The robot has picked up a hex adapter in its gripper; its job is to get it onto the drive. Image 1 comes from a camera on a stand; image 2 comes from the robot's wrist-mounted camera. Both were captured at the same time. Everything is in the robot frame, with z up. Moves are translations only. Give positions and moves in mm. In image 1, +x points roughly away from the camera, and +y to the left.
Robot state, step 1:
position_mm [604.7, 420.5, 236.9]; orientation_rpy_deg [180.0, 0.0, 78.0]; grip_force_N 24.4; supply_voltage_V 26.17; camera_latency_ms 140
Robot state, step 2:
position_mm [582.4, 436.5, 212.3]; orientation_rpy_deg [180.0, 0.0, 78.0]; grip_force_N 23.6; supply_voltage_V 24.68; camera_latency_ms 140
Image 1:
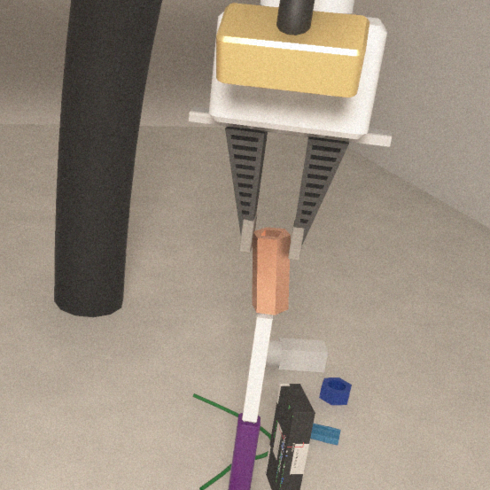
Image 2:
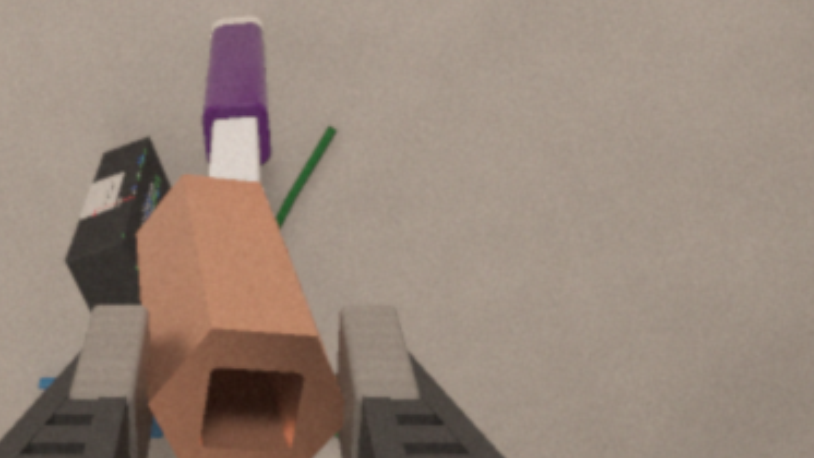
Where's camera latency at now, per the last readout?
140 ms

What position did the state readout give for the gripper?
[582.4, 436.5, 212.3]
